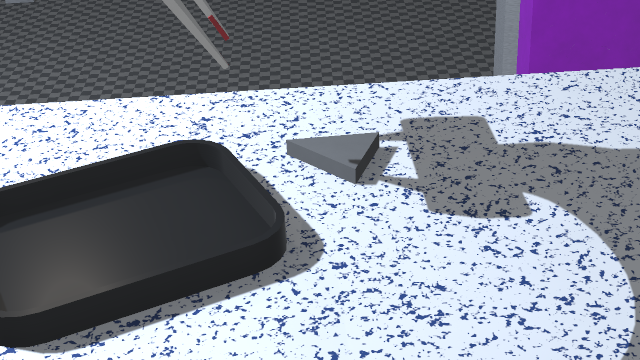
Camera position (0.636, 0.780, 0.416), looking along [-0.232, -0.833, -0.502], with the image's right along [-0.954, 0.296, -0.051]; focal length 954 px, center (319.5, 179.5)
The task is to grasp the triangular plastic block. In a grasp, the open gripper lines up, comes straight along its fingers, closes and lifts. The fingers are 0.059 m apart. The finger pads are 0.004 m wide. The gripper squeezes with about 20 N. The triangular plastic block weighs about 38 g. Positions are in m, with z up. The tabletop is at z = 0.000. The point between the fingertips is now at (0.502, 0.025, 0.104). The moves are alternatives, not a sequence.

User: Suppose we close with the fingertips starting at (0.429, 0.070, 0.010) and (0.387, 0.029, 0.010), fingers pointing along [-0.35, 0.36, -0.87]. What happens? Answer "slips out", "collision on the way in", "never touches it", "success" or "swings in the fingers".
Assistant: collision on the way in

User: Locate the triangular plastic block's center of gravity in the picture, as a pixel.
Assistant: (340, 154)

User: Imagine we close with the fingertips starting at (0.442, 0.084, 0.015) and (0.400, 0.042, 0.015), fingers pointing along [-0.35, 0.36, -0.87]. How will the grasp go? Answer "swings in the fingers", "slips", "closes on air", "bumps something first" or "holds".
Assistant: slips

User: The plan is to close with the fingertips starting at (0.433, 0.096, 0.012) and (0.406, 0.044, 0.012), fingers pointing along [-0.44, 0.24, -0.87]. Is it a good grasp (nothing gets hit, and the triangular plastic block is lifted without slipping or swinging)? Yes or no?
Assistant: Yes

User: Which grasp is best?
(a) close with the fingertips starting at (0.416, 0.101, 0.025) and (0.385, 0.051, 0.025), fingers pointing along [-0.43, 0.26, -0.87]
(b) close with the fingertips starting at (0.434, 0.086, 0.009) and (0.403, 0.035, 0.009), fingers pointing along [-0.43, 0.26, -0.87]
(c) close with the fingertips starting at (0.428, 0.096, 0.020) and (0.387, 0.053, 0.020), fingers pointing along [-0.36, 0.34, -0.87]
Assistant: (b)

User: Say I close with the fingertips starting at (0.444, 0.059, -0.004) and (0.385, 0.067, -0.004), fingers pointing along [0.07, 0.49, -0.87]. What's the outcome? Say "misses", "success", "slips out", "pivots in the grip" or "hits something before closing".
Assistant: hits something before closing
